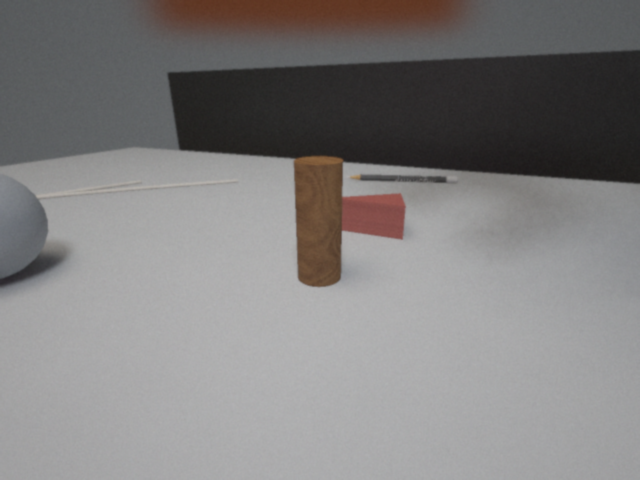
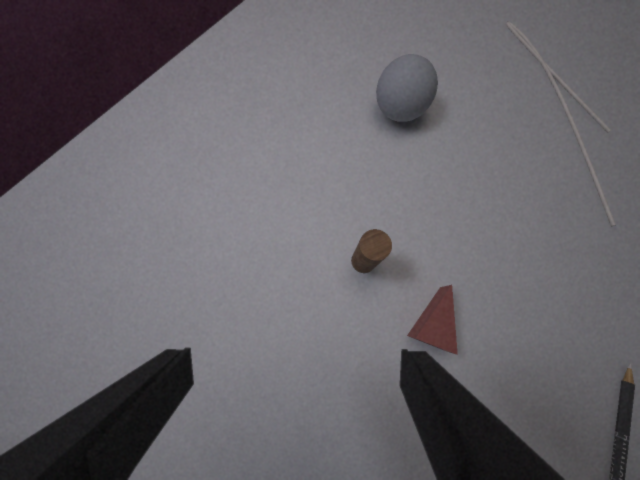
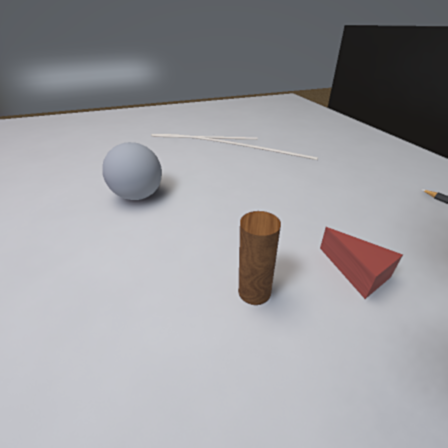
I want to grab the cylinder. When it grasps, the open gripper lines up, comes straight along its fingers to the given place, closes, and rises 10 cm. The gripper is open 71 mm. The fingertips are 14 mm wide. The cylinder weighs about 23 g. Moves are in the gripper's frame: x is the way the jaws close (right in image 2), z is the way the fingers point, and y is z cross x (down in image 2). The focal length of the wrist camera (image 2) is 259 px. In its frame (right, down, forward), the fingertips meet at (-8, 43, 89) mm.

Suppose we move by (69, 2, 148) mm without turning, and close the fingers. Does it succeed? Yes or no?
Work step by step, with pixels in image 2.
Open fingertips: (351, 263) and (430, 263)
Their height above the table: 43 mm
Way in: clear.
The fingers overlap it by 21 mm from their tips.
They meet a corner or a slope.
That's too steep for friction to hold.
Answer: No

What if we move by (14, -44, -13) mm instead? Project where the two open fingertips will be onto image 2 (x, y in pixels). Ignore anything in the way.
(207, 246) and (478, 246)

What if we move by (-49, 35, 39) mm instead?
(141, 377) and (278, 379)
